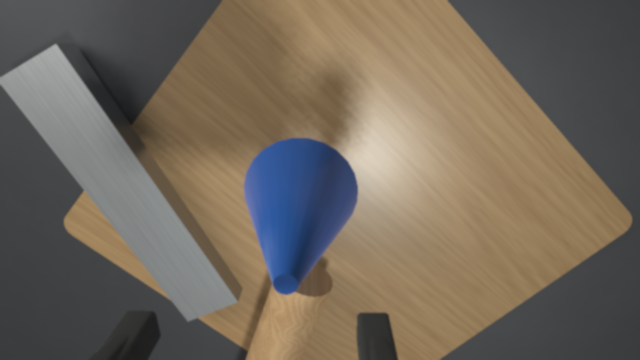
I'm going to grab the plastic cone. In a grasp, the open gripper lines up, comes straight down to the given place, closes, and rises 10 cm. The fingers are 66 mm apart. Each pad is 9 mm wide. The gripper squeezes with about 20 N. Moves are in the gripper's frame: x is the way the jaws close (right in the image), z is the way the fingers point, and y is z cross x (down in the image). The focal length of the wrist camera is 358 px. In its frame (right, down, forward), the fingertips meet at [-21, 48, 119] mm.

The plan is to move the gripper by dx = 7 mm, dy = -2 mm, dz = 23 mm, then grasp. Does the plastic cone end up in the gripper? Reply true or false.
true

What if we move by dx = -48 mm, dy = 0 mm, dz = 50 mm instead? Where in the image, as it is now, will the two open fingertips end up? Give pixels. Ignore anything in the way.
[103, 242] and [243, 242]

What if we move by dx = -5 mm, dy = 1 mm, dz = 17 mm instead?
[165, 293] and [339, 294]

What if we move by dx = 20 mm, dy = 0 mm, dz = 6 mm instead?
[223, 310] and [413, 311]

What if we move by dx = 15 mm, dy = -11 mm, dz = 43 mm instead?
[231, 228] and [383, 229]
